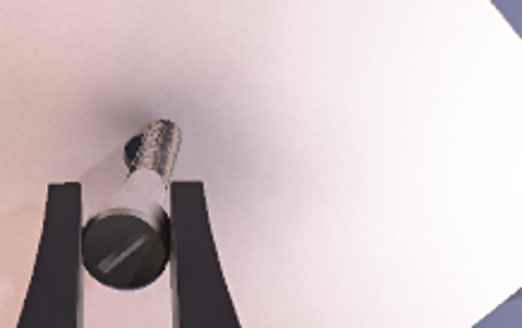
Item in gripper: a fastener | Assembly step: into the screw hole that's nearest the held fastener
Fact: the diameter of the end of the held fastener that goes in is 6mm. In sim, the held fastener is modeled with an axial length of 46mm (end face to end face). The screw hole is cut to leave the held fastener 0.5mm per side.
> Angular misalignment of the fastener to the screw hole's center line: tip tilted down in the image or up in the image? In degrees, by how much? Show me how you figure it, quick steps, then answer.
Tip at (163, 135)
30 mm back along its center line: (139, 205)
If it were straight, that would be at (156, 189)
The difference has a component of 16.1 px down in the image
At about 7.05 px/mm, that's 16.1 / 7.05 = 2.3 mm
Its rear end leans asin(2.3 / 30) = 4° that way, so its tip points up in the image
=> 4 degrees up
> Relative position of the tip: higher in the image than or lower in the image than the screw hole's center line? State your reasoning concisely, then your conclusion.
Tip at (163, 135), screw hole at (144, 155)
Gap along the axis ≈ 0.4 mm
Pushed straight in, it lands at (163, 135)
Its miss has a component of 20.1 px up in the image
Scale that way ≈ 6.05 px/mm
Offset = 20.1 / 6.05 = 3.3 mm
=> higher
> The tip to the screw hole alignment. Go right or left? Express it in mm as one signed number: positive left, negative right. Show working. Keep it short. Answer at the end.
Tip at (163, 135), screw hole at (144, 155)
Gap along the axis ≈ 0.4 mm
Pushed straight in, it lands at (163, 135)
Its miss has a component of 19.2 px right
Scale that way ≈ 6.25 px/mm
Offset = 19.2 / 6.25 = 3.1 mm
=> 3.1
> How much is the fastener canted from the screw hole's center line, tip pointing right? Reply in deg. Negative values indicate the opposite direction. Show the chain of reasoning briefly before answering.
Tip at (163, 135)
30 mm back along its center line: (139, 205)
If it were straight, that would be at (156, 189)
The difference has a component of 17.5 px left
At about 7.38 px/mm, that's 17.5 / 7.38 = 2.4 mm
Its rear end leans asin(2.4 / 30) = 5° that way, so its tip points right
=> 5
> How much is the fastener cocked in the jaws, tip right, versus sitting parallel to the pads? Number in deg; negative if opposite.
8
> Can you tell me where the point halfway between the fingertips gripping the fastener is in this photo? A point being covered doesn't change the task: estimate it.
(126, 219)
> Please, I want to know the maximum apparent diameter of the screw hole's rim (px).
43
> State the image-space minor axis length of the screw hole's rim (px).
41
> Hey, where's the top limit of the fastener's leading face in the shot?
(163, 118)
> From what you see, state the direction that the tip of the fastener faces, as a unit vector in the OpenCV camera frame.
[0.12, -0.40, 0.91]
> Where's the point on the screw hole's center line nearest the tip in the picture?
(144, 155)
